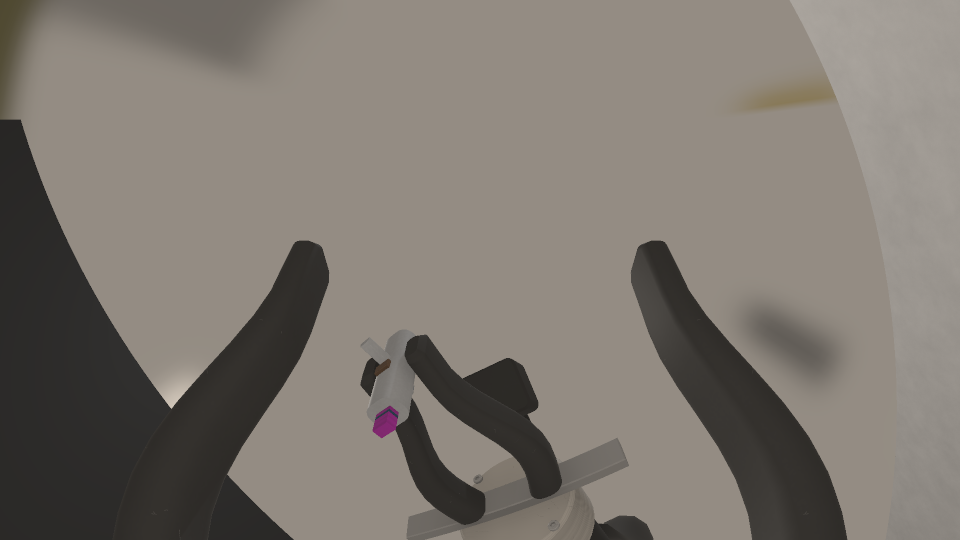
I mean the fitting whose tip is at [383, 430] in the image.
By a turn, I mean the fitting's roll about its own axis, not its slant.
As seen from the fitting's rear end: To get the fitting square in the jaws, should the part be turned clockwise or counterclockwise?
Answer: Counterclockwise

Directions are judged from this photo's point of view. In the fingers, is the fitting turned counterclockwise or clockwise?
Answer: Counterclockwise

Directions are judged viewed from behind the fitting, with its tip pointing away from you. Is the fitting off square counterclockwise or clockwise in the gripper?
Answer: Clockwise
